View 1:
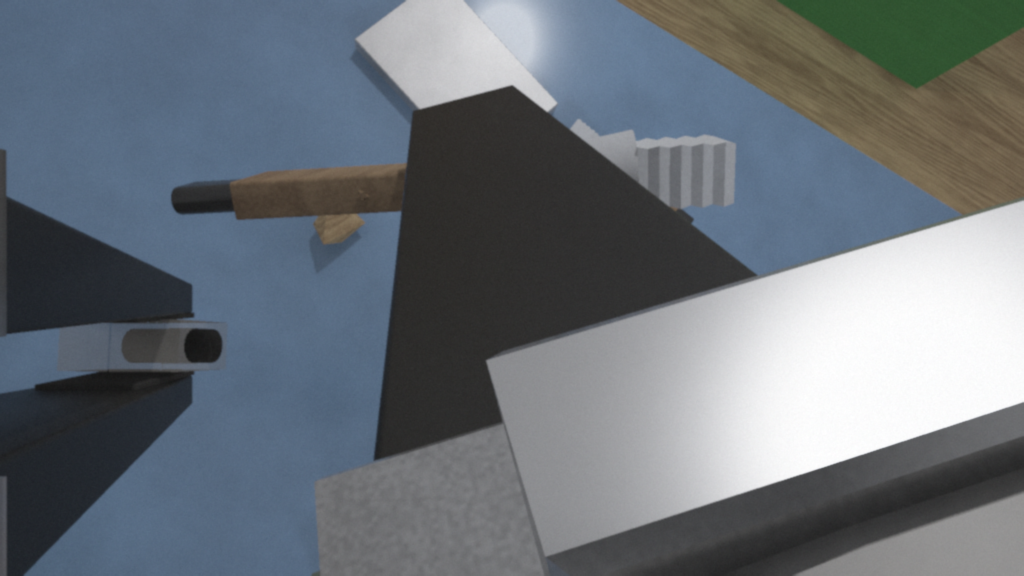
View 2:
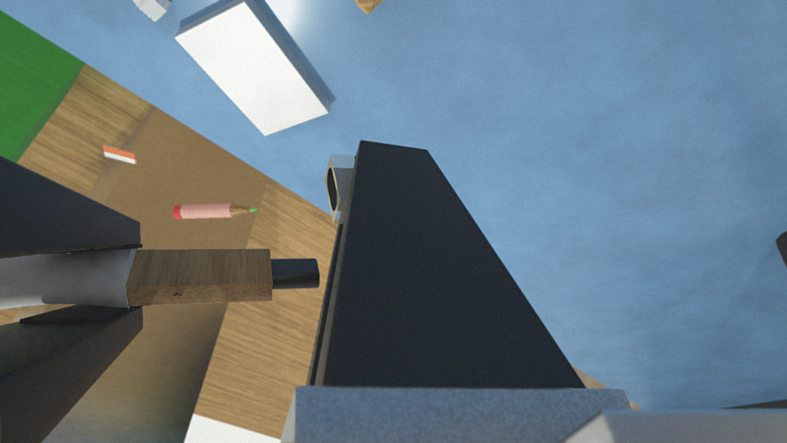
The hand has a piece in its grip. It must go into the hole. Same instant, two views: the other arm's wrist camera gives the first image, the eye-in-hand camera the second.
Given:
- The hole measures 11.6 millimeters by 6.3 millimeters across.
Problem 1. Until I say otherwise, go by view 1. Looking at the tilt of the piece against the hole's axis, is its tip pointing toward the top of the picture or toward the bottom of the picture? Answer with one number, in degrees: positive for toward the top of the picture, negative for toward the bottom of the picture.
-1
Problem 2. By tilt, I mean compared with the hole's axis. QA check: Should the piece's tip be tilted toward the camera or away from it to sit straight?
The tip should be tilted 4° away from the camera.
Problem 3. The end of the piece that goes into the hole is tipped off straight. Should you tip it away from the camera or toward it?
away
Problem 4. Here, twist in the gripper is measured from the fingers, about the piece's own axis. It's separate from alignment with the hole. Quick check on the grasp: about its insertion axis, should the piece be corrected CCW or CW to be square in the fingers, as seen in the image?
CCW
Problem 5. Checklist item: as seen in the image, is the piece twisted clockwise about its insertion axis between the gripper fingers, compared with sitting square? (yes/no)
Yes
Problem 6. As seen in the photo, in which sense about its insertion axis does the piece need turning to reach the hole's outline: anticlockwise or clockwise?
clockwise
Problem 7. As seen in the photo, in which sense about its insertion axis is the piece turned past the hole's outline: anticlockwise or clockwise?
anticlockwise
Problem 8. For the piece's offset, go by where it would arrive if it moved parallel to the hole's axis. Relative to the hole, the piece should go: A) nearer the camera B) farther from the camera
B
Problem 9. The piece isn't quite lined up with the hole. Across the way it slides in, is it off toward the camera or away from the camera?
toward
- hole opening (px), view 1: [204, 345]
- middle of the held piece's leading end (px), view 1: [186, 198]
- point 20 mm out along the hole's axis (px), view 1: [306, 345]
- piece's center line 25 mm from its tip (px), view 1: [324, 190]
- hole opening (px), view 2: [331, 189]
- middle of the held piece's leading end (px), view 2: [317, 272]
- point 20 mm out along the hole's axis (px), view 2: [245, 188]
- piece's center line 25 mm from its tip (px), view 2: [219, 275]
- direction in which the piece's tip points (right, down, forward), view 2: [0.96, 0.01, 0.30]
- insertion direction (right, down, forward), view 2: [0.93, -0.02, 0.36]
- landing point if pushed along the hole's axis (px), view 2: [319, 272]
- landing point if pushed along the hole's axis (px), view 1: [184, 198]
